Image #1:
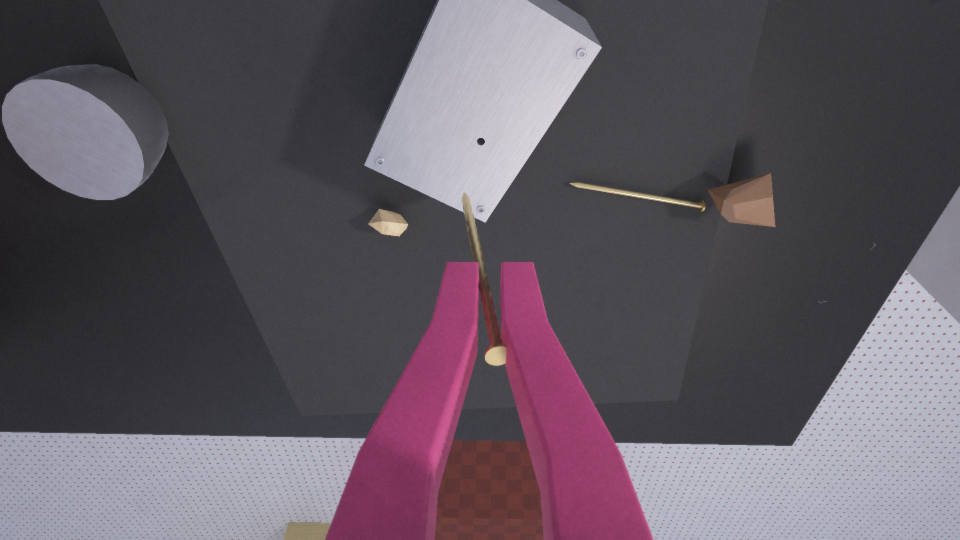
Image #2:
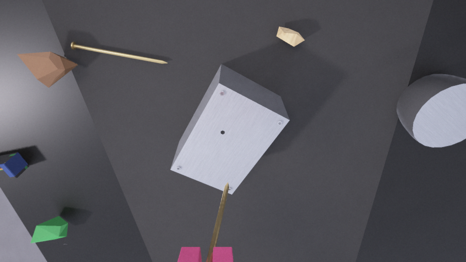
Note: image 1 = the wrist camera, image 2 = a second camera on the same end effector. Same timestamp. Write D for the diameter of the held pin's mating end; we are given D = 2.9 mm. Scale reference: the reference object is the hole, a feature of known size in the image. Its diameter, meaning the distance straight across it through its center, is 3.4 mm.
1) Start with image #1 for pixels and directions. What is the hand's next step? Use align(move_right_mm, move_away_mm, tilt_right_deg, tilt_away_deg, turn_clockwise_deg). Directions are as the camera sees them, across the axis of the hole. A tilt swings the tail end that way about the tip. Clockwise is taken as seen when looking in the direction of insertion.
align(5.2, 4.4, -8, 0, 0)
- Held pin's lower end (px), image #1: x=464, y=192
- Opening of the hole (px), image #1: x=480, y=141
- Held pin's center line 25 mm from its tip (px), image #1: x=472, y=233
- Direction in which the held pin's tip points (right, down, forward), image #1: [-0.13, -0.62, 0.78]
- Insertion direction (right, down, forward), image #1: [0.02, -0.62, 0.78]
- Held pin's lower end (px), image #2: x=227, y=182
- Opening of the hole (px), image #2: x=222, y=132
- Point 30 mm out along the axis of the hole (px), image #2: x=221, y=155
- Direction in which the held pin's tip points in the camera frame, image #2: [0.14, -0.52, 0.84]
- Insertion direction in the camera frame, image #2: [0.00, -0.53, 0.85]
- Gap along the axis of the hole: 51.1 mm
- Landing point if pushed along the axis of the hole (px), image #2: x=229, y=137
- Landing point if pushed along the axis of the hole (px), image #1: x=469, y=131
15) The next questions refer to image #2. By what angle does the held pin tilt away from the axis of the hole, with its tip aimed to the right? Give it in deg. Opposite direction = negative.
8
